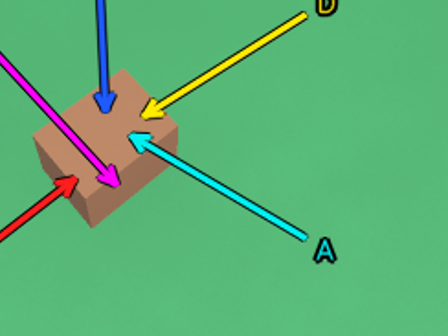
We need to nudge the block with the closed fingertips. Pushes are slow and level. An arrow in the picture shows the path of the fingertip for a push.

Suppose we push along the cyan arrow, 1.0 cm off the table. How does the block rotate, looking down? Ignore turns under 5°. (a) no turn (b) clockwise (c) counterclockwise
c
